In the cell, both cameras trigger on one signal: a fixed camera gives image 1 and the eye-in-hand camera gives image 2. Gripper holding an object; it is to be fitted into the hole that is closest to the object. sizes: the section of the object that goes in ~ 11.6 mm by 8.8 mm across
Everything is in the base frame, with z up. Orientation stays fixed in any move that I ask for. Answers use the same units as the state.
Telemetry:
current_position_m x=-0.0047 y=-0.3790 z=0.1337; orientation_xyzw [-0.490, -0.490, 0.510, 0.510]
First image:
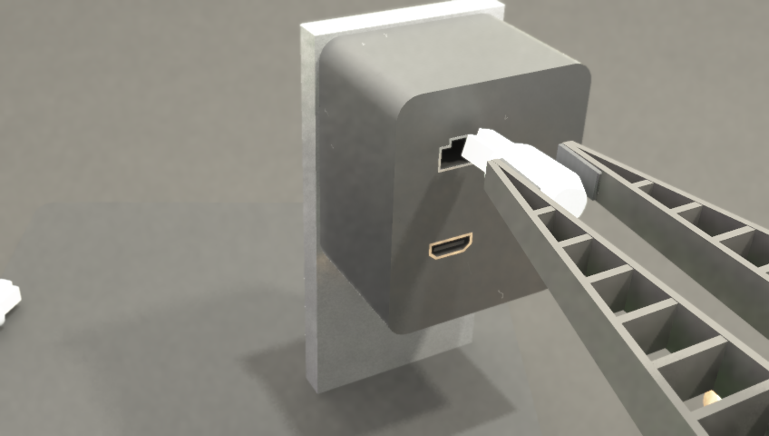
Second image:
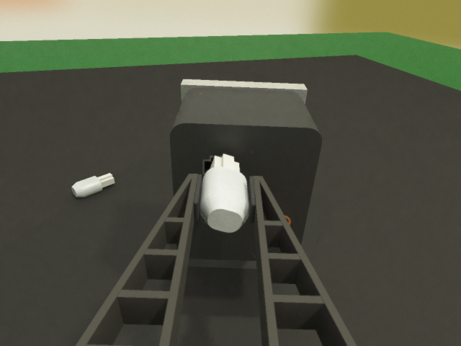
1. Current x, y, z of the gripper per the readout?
x=-0.0047 y=-0.3790 z=0.1337
